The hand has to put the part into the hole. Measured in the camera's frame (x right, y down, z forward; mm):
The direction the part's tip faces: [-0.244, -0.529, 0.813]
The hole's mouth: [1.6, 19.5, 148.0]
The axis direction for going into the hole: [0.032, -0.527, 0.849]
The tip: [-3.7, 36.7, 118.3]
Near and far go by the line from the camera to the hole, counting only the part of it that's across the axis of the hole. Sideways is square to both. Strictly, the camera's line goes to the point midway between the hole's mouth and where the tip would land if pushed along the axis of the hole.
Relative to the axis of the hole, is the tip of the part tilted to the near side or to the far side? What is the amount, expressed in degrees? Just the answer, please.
Near side, 0.5 deg

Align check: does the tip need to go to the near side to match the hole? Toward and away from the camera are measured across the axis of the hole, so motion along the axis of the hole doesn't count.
No

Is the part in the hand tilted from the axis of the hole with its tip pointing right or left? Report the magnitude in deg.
Left, 16.0 deg

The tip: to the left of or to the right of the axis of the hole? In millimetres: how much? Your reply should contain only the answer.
Left, 4.2 mm
